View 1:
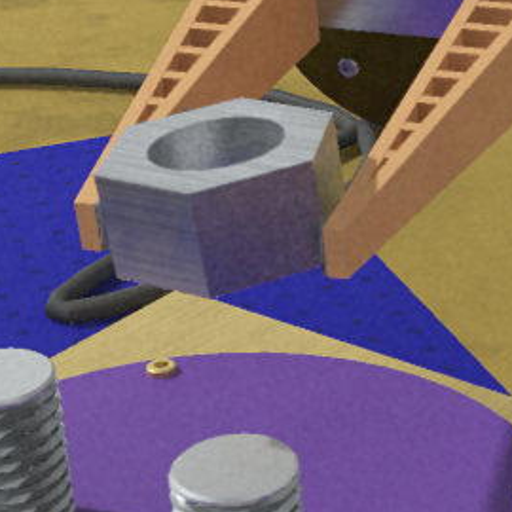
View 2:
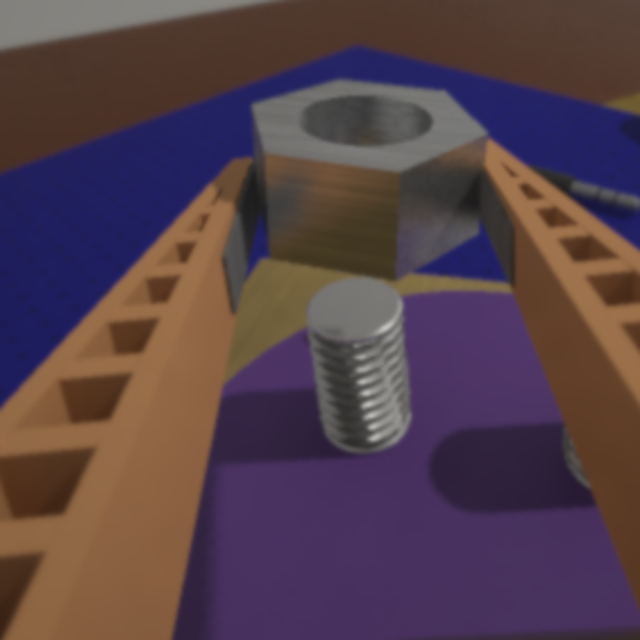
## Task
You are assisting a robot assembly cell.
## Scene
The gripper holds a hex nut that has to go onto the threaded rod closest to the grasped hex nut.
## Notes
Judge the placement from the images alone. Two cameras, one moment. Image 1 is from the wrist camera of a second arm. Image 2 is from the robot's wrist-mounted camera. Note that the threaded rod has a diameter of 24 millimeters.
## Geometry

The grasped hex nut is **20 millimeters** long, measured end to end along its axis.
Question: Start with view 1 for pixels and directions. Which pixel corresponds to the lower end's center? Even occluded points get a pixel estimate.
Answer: [236, 244]
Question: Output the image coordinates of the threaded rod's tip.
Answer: [234, 464]
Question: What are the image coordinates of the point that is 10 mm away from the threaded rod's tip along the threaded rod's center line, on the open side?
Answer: [230, 418]
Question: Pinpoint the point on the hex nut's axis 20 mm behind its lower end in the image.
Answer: [216, 144]
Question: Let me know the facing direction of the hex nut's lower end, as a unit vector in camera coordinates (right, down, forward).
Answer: [0.07, 0.90, 0.44]
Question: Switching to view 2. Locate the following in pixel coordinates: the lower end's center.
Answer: [363, 216]
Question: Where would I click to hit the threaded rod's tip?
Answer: [353, 305]
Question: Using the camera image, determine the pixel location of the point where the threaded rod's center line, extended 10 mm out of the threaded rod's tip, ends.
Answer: [350, 271]
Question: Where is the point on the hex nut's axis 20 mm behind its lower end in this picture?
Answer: [365, 120]
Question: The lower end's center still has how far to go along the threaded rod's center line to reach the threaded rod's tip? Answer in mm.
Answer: 36 mm
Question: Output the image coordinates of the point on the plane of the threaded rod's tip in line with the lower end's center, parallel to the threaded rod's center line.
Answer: [377, 358]
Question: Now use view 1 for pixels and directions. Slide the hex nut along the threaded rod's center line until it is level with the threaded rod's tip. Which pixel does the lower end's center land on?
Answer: [250, 411]
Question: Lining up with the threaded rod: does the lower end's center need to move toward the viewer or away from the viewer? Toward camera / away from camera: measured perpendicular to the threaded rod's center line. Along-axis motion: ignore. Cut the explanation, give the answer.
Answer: toward
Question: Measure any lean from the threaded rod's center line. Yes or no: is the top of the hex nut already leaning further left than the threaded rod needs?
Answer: yes
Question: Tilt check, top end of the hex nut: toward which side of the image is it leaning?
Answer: Left
